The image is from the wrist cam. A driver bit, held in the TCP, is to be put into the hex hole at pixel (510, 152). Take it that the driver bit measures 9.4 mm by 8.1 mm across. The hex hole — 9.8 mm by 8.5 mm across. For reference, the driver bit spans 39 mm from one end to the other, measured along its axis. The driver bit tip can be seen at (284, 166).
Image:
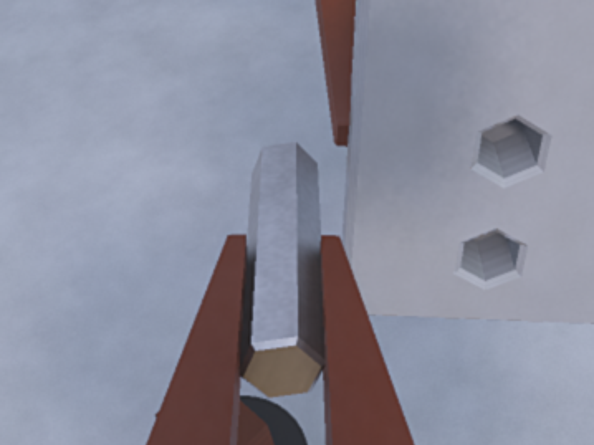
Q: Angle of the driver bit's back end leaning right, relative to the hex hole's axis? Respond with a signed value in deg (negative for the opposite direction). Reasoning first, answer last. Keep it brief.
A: Tip at (284, 166)
30 mm back along its center line: (282, 314)
If it were straight, that would be at (268, 310)
The difference has a component of 13.2 px right
At about 9.0 px/mm, that's 13.2 / 9.0 = 1.5 mm
Its back end leans asin(1.5 / 30) = 3° that way, so its tip points left
So: 3
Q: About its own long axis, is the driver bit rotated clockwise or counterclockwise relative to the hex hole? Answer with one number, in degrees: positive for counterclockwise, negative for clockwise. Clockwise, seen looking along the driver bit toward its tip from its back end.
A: -19
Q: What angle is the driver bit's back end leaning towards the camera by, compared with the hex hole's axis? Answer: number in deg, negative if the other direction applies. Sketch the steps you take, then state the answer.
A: If it were straight, the driver bit would be seen about 32° from end-on
It's seen about 33° from end-on
Its back end leans 33 - 32 = 1° away from the camera, so its tip points towards the camera
So: -1
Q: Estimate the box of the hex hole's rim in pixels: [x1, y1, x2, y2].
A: [478, 123, 543, 180]
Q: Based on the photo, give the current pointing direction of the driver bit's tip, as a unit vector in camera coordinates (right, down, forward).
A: [-0.04, -0.56, 0.83]
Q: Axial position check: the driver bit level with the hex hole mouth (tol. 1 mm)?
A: Yes
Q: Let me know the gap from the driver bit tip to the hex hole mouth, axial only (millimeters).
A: 0.6 mm
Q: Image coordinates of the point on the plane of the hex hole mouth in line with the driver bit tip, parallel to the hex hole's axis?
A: (284, 164)
